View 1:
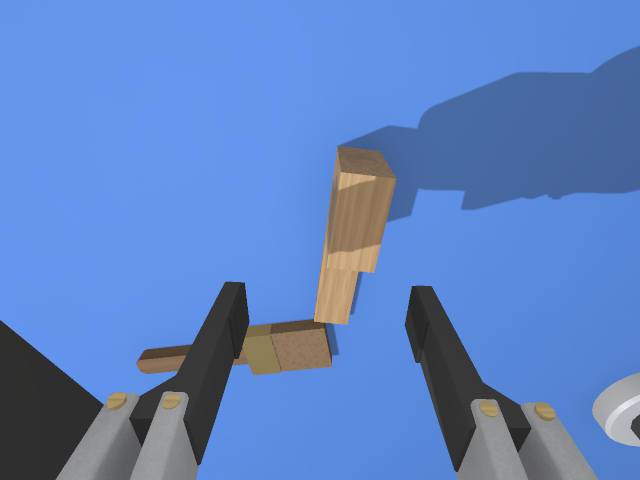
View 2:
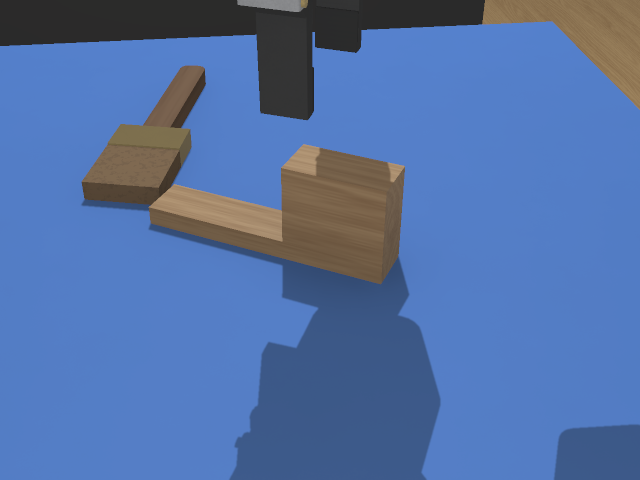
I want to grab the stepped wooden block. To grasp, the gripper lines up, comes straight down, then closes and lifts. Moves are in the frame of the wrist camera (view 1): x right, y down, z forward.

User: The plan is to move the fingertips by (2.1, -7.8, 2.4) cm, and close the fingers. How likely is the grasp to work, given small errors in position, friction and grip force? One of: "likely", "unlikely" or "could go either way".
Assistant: could go either way
